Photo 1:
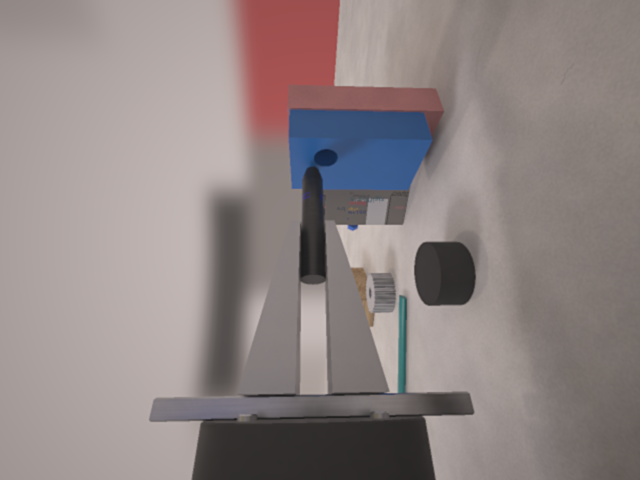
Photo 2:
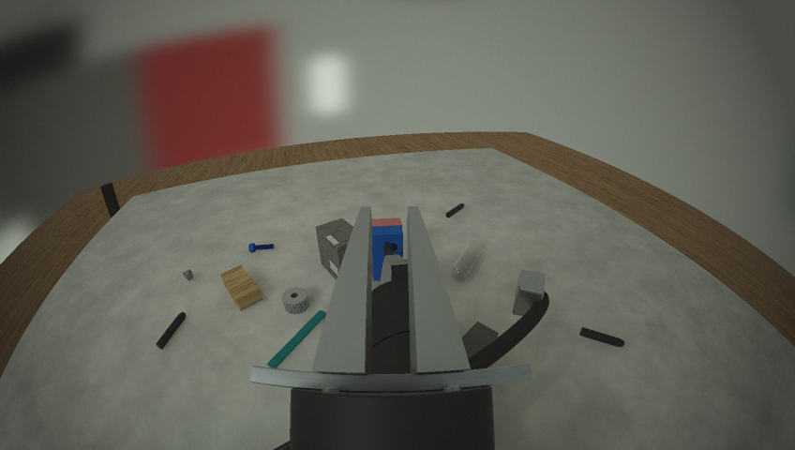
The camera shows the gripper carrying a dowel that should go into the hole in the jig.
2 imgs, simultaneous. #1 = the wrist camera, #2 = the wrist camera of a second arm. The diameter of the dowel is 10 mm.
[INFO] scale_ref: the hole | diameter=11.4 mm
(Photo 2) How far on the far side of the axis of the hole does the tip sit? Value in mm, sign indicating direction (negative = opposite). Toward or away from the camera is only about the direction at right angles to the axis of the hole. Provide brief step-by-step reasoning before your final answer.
Photo 2: tip at [387, 244], hole at [392, 247]
Photo 1: tip at [312, 171], hole at [325, 158]
Let g be the gap along the axis, d the offset away from photo 2's camera, and s the offset to the right in photo 2
s ≈ -5.3 mm
In photo 2 it looks -4.4 mm out along the axis: 0.55 g + 0.83 d + 0.01 s = -4.4
In photo 1 it looks 5.7 mm out along the axis: 0.71 g - 0.02 d - 0.71 s = 5.7
Solving: g = 2.5 mm, d = -6.9 mm
=> -6.9
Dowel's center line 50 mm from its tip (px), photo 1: [313, 264]
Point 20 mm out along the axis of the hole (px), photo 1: [327, 191]
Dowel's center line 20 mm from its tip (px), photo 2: [389, 254]
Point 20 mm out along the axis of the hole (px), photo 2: [394, 257]
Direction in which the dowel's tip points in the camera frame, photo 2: [-0.12, -0.47, 0.87]
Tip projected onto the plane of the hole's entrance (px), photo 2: [387, 242]
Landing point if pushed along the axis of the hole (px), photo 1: [312, 167]
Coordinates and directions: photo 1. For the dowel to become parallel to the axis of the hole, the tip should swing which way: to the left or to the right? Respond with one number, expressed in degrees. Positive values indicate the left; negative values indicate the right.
0
